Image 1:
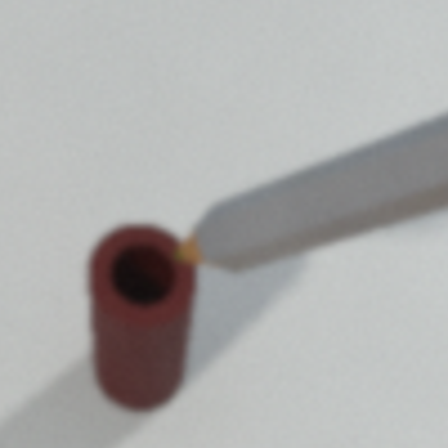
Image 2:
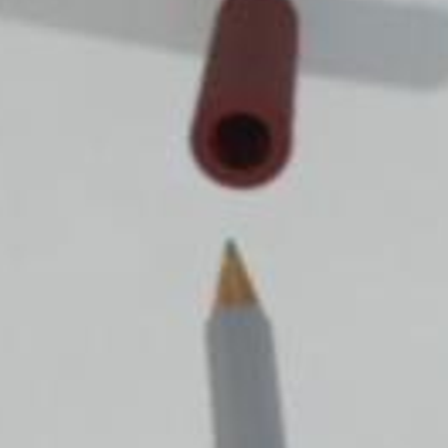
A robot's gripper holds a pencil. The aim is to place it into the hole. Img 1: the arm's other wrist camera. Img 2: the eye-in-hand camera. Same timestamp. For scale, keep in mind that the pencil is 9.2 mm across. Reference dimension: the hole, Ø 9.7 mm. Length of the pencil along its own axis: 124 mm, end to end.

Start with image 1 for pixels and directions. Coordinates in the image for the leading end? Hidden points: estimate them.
(177, 255)
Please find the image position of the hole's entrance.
(142, 275)
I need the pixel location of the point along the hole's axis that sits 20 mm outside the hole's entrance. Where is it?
(144, 229)
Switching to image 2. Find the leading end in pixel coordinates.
(229, 240)
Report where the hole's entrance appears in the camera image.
(240, 142)
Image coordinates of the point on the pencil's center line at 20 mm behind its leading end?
(241, 356)
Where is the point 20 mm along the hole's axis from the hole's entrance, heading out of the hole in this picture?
(232, 199)
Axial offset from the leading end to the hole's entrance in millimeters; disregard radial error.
21.2 mm
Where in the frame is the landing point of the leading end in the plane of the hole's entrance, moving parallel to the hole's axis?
(238, 177)
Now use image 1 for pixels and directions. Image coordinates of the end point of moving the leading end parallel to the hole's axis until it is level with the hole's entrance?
(173, 301)
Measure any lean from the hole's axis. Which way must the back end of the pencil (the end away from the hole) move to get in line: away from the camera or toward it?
Away from the camera
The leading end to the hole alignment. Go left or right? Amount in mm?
4.6 mm left
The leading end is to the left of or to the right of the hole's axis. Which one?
right
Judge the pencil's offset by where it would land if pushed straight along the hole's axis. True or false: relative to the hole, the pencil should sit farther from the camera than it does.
True
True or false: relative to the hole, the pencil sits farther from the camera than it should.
False
